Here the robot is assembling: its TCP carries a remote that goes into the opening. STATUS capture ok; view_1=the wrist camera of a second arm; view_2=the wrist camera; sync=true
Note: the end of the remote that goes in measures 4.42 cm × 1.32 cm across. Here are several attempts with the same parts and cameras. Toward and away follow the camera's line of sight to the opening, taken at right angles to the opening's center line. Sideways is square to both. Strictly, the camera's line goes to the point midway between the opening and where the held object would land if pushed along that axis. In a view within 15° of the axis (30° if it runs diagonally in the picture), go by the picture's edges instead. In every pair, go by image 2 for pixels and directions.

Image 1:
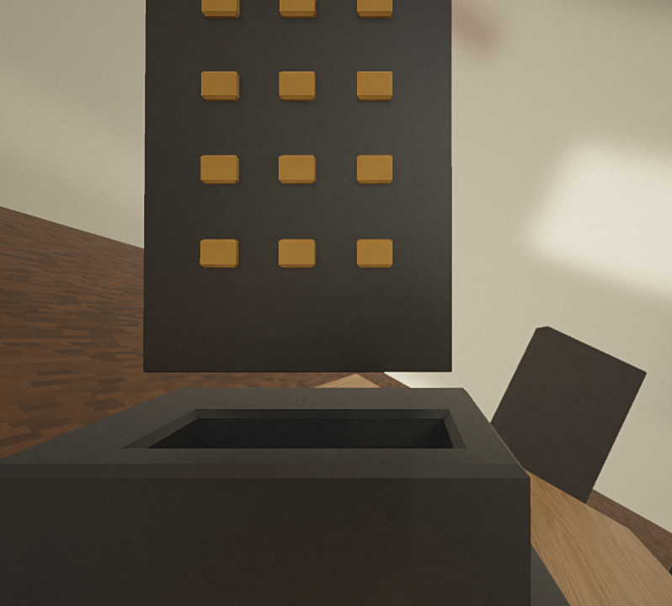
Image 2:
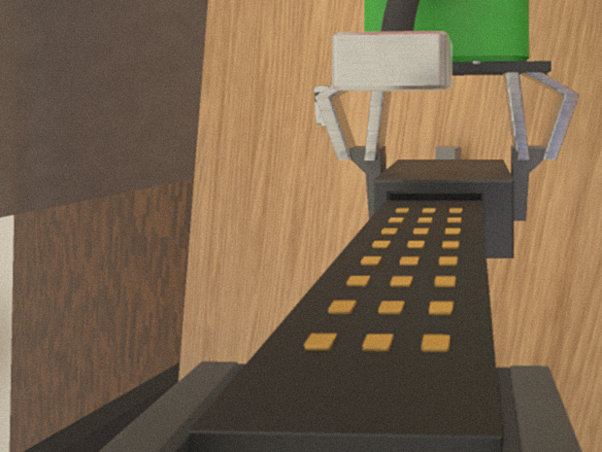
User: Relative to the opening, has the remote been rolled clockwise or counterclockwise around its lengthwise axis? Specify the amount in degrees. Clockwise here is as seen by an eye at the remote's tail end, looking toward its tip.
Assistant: 0°
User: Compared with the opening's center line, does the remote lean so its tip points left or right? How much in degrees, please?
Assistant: 0°
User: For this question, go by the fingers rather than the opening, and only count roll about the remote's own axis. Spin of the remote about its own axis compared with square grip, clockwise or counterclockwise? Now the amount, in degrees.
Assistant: 0°
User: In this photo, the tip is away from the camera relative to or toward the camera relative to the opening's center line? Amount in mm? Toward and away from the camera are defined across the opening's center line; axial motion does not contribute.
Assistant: 0.0 mm
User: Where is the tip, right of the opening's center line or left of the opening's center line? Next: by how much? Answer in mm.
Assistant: 0.0 mm

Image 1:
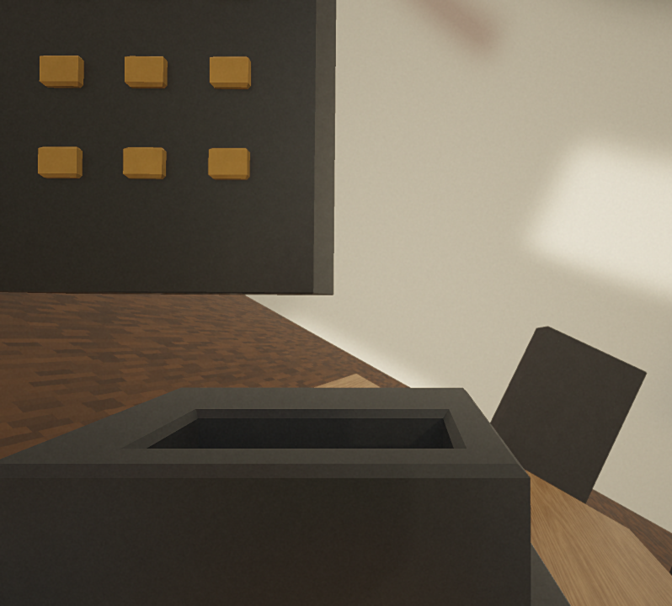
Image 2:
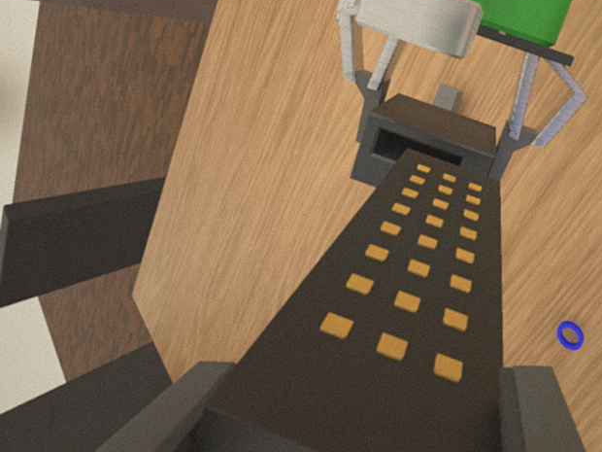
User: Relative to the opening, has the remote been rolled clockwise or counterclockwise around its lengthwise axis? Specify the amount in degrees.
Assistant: 0°
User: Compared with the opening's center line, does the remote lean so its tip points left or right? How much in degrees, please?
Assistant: 0°
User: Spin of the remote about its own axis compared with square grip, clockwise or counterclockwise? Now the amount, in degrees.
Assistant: 19° clockwise
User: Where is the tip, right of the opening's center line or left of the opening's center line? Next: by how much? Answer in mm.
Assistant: 18.3 mm right
